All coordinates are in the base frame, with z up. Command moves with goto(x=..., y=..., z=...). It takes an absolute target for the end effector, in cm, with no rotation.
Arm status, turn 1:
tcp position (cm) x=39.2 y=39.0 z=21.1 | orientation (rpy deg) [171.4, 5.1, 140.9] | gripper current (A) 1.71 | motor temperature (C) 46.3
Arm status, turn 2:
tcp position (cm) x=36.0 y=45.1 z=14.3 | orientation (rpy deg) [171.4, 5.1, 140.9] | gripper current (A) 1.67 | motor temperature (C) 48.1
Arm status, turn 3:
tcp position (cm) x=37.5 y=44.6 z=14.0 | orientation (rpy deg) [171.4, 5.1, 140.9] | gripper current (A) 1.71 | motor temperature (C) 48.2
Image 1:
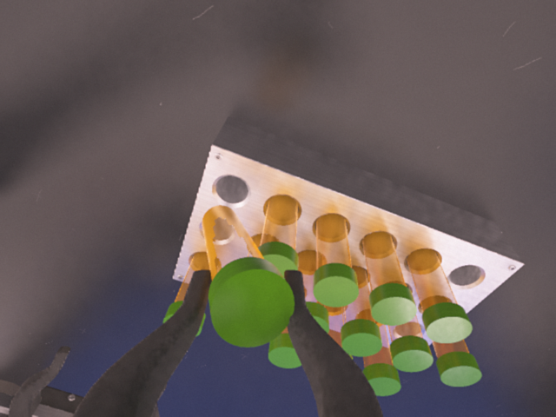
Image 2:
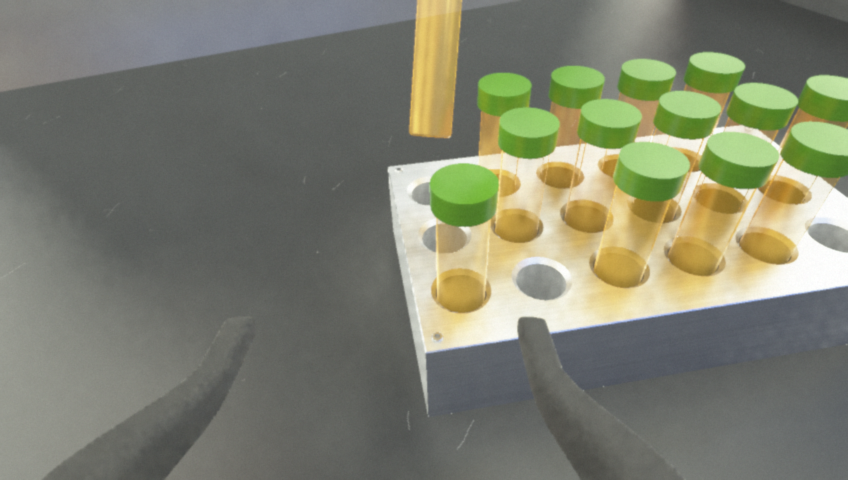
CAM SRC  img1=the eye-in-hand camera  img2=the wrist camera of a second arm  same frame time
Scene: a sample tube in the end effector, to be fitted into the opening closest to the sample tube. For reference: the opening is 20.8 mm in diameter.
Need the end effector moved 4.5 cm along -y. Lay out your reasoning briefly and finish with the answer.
Now at x=37.5 y=44.6 z=14.0
Move by x=0.0 y=-4.5 z=0.0
x: 37.5 + 0.0 = 37.5
y: 44.6 - 4.5 = 40.1
z: 14.0 + 0.0 = 14.0
Answer: goto(x=37.5, y=40.1, z=14.0)
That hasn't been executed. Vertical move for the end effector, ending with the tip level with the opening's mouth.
goto(x=37.5, y=44.6, z=10.8)
